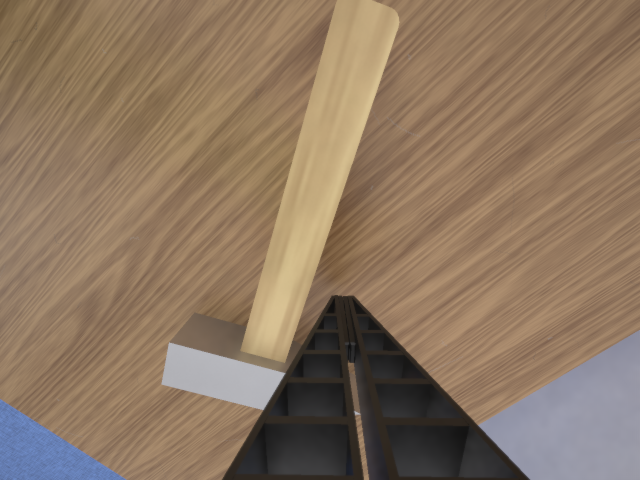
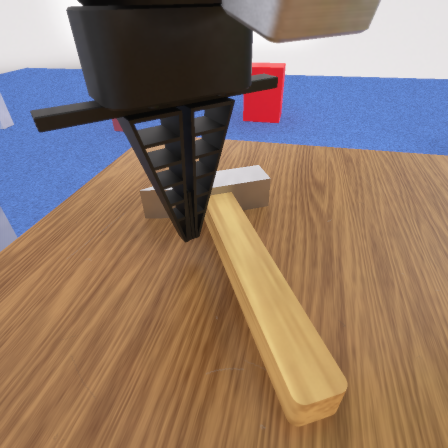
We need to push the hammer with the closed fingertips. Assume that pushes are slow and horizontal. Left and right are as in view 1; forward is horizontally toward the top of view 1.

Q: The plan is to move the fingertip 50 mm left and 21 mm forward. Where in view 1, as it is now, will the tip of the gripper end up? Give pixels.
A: (236, 263)

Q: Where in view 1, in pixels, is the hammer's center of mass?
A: (257, 353)

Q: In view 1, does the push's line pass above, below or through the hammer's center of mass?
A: Above it

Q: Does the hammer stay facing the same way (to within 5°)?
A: No.

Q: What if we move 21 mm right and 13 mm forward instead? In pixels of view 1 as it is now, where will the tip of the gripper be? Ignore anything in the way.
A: (388, 280)

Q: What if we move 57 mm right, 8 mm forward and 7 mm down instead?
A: (454, 282)

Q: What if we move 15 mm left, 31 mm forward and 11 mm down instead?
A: (312, 237)

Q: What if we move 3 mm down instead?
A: (342, 300)

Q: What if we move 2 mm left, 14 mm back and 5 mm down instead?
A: (337, 322)

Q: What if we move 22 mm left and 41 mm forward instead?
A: (296, 221)
